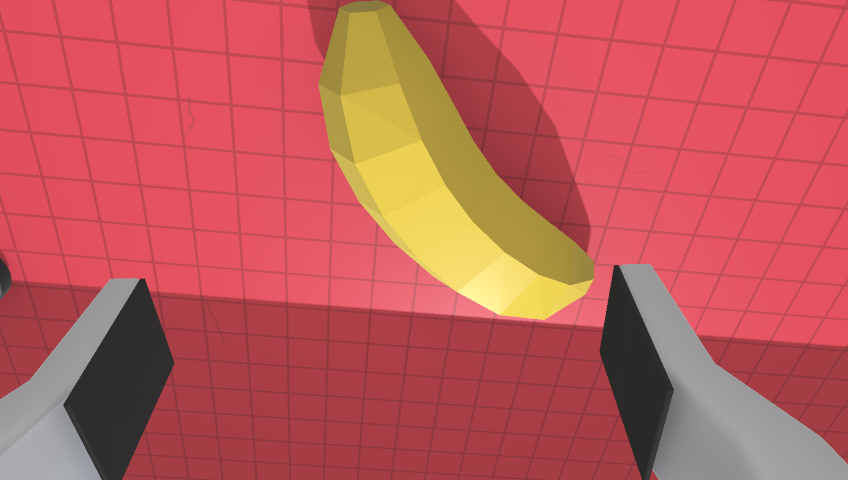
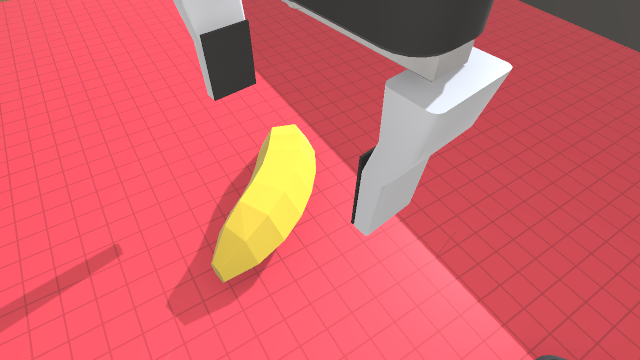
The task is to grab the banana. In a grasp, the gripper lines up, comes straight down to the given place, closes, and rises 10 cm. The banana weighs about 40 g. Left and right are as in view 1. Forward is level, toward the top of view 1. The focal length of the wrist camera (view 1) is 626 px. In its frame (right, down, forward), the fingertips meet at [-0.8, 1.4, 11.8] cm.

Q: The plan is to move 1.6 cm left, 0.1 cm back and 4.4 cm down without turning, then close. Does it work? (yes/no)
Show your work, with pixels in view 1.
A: Open fingertips: [157, 207] and [496, 197]
Their height above the table: 0.7 cm
Way in: a finger hits the banana at [505, 251].
Answer: no

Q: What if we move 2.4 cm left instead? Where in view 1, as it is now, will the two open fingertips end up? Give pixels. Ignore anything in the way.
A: [34, 322] and [478, 310]

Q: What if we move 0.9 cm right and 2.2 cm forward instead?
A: [184, 223] and [682, 208]

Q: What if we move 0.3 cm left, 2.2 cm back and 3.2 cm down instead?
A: [213, 301] and [548, 292]

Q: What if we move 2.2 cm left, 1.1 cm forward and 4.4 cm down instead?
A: [120, 163] and [473, 152]

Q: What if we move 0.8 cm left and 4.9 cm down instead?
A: [194, 194] and [526, 184]

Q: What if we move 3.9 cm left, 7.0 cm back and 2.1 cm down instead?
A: [106, 463] and [407, 456]
